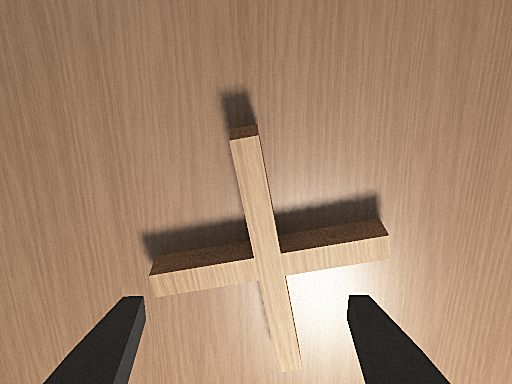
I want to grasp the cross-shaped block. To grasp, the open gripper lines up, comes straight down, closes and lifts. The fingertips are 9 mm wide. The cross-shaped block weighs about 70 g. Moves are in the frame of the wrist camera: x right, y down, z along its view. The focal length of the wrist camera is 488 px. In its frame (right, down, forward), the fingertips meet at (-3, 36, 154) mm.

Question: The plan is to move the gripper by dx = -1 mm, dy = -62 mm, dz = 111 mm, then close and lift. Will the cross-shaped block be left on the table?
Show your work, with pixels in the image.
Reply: Open fingertips: (189, 144) and (307, 145)
Their height above the table: 29 mm
Way in: clear.
Between the pads: nothing. They close 6 mm short of it.
Answer: Yes

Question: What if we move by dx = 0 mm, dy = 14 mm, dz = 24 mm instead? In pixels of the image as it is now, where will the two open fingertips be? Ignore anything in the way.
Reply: (159, 330) and (335, 329)

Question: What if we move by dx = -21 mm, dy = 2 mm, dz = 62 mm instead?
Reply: (128, 279) and (273, 278)

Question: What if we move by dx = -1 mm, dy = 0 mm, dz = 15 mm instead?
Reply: (153, 296) and (337, 295)
